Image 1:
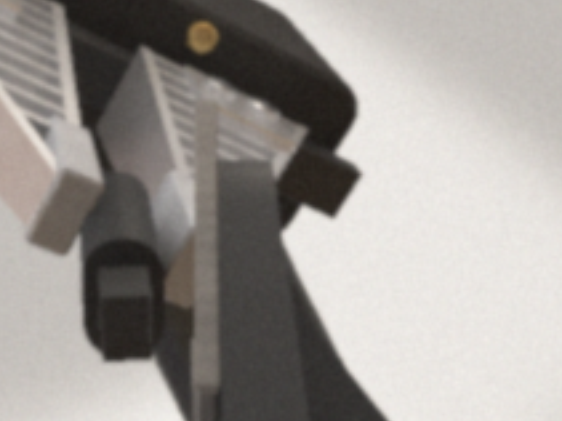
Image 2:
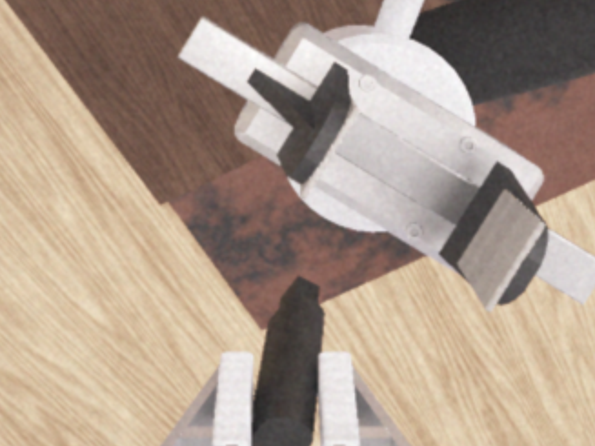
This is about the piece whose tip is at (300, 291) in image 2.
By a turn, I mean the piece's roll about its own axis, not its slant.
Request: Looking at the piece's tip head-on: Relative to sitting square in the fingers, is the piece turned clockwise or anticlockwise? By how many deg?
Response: Anticlockwise, 29 degrees
